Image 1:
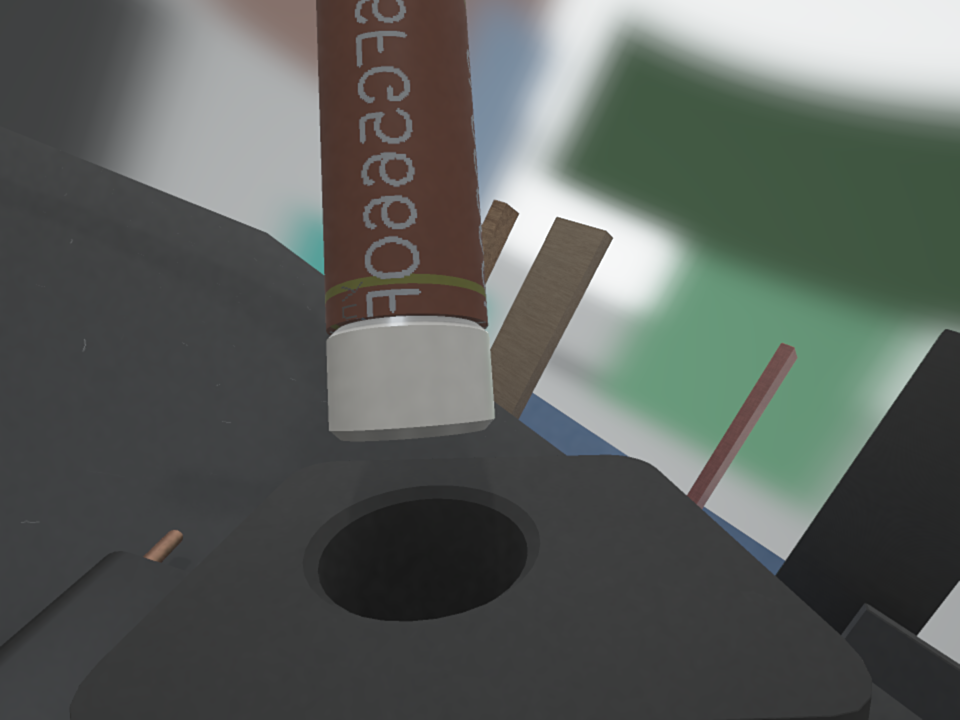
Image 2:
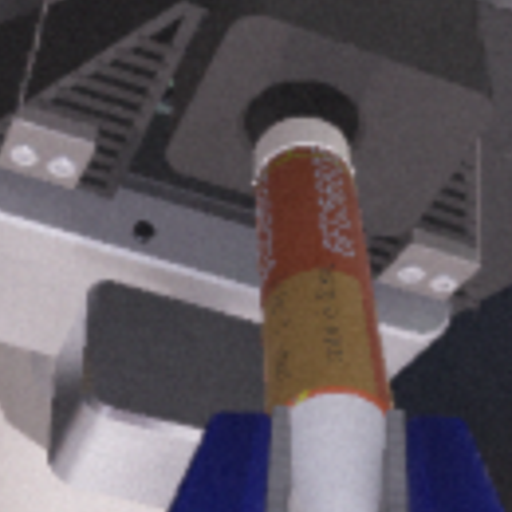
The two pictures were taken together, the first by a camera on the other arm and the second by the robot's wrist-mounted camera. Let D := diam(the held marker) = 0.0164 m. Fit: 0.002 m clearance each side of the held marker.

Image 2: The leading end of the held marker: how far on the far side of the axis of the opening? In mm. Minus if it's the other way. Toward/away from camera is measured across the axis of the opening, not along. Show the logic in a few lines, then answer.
Image 2: leading end at (301, 157), opening at (301, 127)
Image 1: leading end at (415, 433), opening at (425, 535)
Let g be the gap along the axis, d the offset away from image 2's camera, and s the offset to the right in image 2
s ≈ 0.0 mm
In image 2 it looks 5.0 mm out along the axis: 0.67 g + 0.74 d = 5.0
In image 1 it looks 9.7 mm out along the axis: 0.86 g - 0.49 d + 0.15 s = 9.7
Solving: g = 10.0 mm, d = -2.3 mm
Final answer: -2.3
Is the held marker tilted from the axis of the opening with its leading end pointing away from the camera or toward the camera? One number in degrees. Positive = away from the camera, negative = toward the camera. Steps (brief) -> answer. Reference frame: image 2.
If it were straight, the held marker would be seen about 44° from end-on
It's seen about 30° from end-on
Its rear end leans 44 - 30 = 14° toward the camera, so its leading end points away from the camera
Final answer: 14
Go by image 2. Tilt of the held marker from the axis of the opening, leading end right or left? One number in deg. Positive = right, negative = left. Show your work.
Leading end at (301, 157)
50 mm back along its center line: (321, 334)
If it were straight, that would be at (300, 395)
The difference has a component of 20.2 px right
At about 7.04 px/mm, that's 20.2 / 7.04 = 2.9 mm
Its rear end leans asin(2.9 / 50) = 3° that way, so its leading end points left
Final answer: -3
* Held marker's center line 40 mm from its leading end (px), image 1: (396, 70)
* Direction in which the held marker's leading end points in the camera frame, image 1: [0.07, 0.99, -0.10]
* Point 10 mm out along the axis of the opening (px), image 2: (301, 167)
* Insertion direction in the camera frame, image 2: [0.00, -0.73, 0.68]
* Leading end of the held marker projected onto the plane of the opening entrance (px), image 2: (301, 118)
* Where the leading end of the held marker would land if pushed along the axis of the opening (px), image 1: (418, 524)
